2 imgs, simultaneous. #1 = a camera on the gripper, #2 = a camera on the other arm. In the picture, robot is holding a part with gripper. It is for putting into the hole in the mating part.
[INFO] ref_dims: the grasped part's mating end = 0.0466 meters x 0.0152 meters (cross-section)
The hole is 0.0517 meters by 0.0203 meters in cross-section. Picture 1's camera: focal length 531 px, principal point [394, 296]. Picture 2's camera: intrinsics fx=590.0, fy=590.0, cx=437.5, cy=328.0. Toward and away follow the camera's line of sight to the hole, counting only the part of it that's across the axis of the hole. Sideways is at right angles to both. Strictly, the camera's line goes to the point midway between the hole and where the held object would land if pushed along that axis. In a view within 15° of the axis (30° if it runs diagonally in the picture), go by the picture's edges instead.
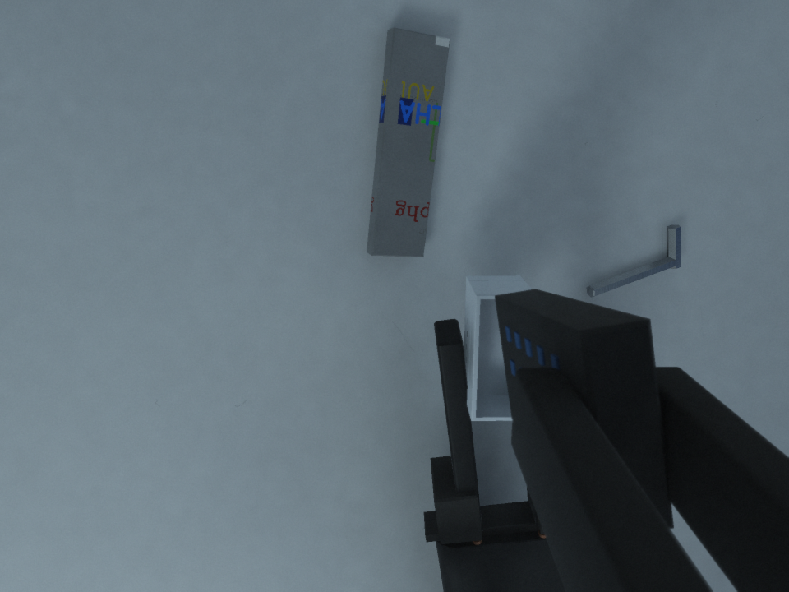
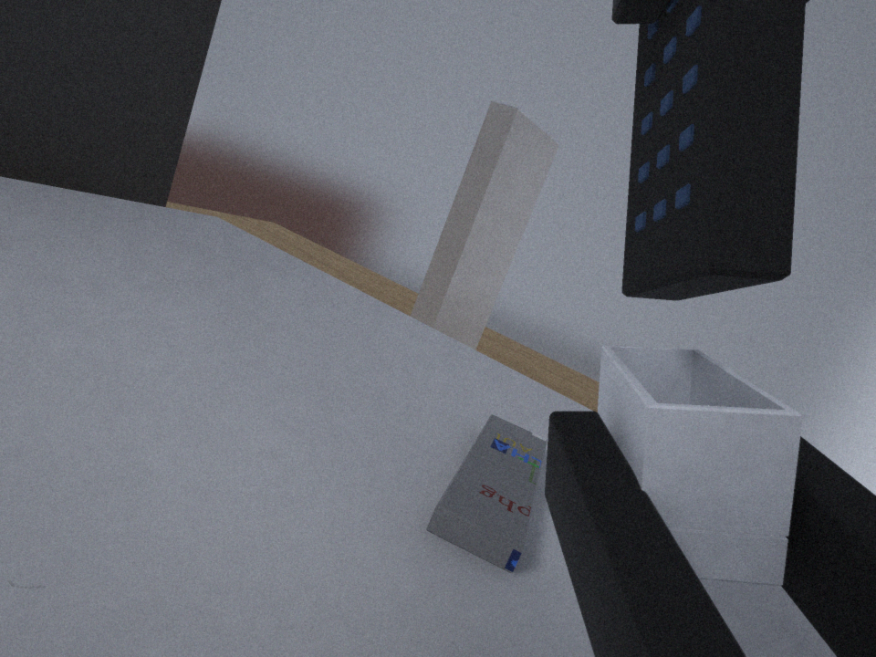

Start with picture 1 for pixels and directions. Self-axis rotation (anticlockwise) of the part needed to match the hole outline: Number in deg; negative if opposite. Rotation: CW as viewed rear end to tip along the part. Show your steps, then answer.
Across its tip, its midline runs from [505, 356] to [540, 351]
Matched to the hole, that would run from [505, 354] to [540, 353]
So it's rolled about 8° anticlockwise
Final answer: -8
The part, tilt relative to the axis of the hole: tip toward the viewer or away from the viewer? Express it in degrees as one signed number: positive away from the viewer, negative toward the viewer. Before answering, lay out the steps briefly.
Tip at [522, 353]
50 mm back along its center line: [571, 389]
If it were straight, that would be at [563, 423]
The difference has a component of 25.1 px toward the viewer
At about 3.18 px/mm, that's 25.1 / 3.18 = 7.9 mm
Its rear end leans asin(7.9 / 50) = 9° that way, so its tip points away from the viewer
Final answer: 9
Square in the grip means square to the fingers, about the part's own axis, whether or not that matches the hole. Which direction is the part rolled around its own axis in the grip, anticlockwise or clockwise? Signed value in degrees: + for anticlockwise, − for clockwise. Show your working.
Across its tip, its midline runs from [505, 356] to [540, 351]
Square in the fingers, that would run from [505, 354] to [540, 353]
So it's rolled about 8° anticlockwise
Final answer: 8
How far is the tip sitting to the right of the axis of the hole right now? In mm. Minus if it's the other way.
7.8
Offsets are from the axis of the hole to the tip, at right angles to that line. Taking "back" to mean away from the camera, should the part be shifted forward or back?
back
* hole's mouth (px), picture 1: [503, 360]
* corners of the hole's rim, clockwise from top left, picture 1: [480, 299], [532, 299], [524, 417], [475, 417]
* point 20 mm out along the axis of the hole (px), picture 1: [513, 382]
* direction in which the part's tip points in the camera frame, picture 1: [-0.03, -0.09, 1.00]
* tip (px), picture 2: [690, 290]
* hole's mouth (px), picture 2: [678, 371]
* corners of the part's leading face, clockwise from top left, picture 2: [626, 296], [710, 274], [781, 280], [677, 300]
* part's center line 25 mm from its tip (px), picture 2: [697, 177]
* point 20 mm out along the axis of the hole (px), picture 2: [687, 275]
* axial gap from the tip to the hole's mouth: 16.3 mm
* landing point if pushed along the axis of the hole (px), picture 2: [684, 362]
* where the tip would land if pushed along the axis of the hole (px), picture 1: [513, 337]
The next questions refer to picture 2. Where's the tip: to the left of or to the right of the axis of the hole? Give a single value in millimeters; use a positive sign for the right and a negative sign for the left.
1.0
